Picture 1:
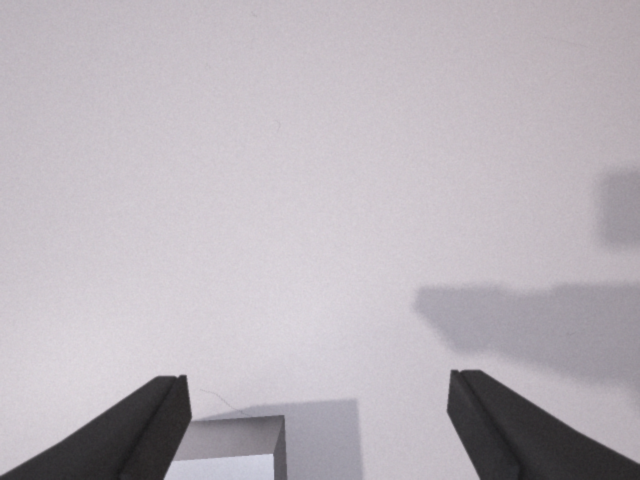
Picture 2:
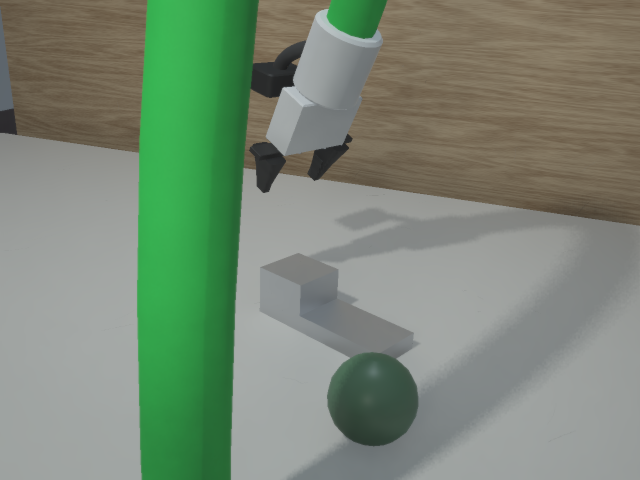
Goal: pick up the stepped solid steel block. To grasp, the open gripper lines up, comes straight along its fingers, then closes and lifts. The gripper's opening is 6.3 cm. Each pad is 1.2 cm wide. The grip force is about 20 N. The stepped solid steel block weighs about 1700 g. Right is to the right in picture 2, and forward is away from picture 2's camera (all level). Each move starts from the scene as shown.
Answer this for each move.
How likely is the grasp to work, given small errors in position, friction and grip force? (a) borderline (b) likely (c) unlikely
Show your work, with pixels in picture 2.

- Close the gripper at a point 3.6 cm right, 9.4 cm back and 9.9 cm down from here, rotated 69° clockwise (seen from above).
Open fingertips: [289, 304] and [349, 319]
Their height above the table: 1.0 cm
Way in: a finger hits the stepped solid steel block at [280, 277].
Answer: c

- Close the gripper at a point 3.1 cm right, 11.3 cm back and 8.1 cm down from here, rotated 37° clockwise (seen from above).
Open fingertips: [280, 305] and [348, 303]
Their height above the table: 2.8 cm
Way in: clear.
The fingers overlap it by 1.4 cm from their tips.
They meet a corner or a slope.
That's too steep for friction to hold.
Answer: c
